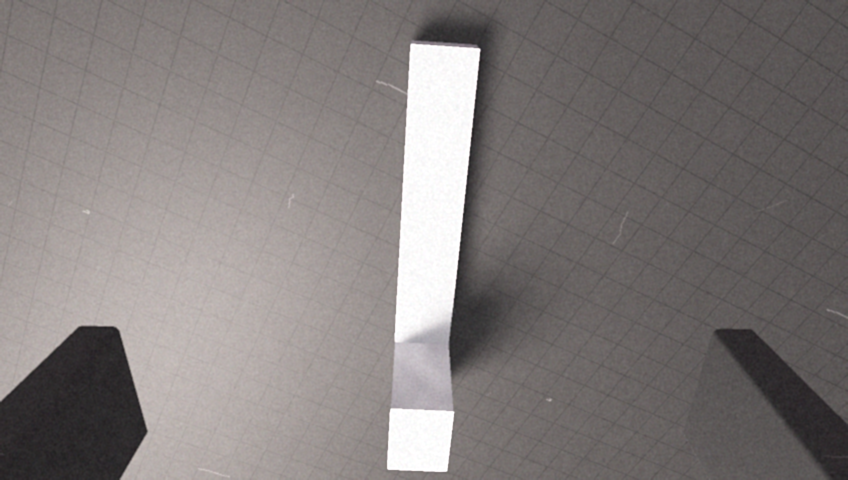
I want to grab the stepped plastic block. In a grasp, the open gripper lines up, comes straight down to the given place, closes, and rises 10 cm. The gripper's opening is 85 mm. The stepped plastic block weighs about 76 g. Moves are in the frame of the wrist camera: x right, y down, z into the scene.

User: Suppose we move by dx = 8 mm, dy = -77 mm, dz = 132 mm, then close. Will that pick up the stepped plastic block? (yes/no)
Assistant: yes
